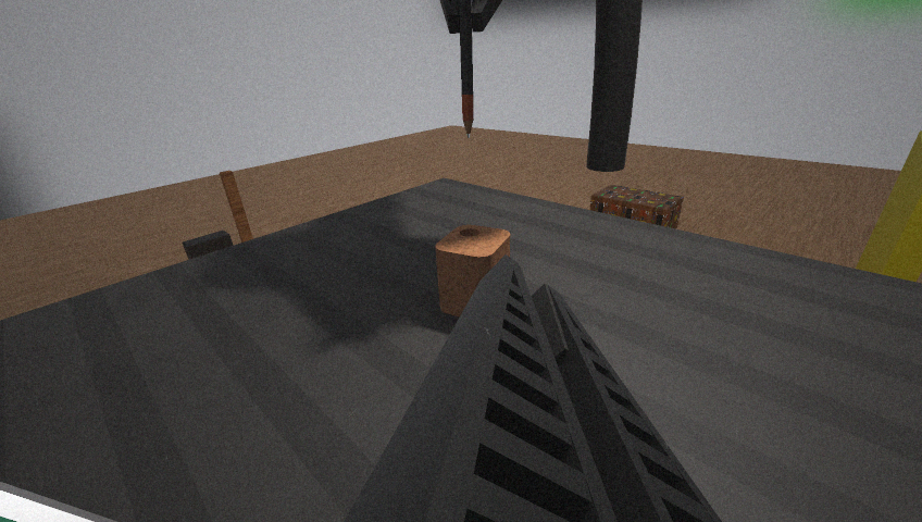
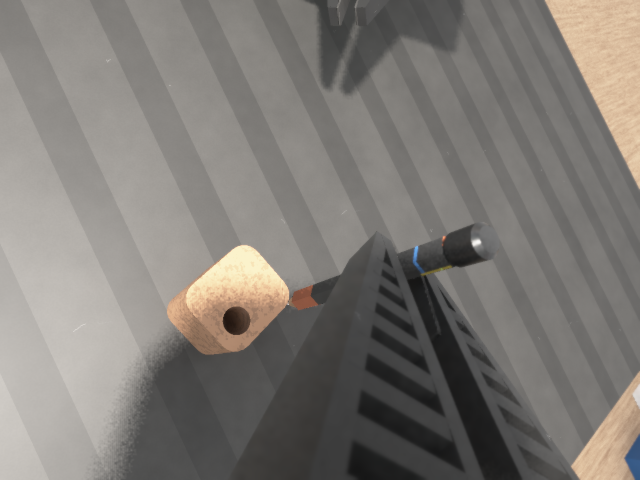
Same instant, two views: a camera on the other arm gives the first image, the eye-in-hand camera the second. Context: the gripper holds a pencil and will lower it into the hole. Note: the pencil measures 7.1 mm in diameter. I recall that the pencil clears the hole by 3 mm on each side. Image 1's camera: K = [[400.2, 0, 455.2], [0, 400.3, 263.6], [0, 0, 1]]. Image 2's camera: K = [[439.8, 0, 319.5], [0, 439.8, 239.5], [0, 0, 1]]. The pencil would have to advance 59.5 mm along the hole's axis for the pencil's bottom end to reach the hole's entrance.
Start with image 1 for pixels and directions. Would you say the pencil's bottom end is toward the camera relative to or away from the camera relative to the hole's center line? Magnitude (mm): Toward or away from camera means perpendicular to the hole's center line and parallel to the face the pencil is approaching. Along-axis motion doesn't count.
0.5 mm away
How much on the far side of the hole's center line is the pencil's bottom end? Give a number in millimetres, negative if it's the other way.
+0.5
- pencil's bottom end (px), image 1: (468, 138)
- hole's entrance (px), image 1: (469, 232)
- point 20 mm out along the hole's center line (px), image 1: (468, 203)
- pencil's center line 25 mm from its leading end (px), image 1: (467, 91)
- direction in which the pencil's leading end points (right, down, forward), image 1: [0.04, 0.89, 0.46]
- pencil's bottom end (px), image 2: (288, 303)
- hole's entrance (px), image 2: (236, 320)
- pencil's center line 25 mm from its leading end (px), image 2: (322, 292)
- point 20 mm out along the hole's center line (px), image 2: (251, 315)
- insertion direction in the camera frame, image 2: [-0.48, 0.25, 0.84]
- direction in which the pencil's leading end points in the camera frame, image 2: [-0.47, 0.26, 0.84]
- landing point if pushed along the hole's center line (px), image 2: (234, 320)
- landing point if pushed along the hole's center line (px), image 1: (471, 232)
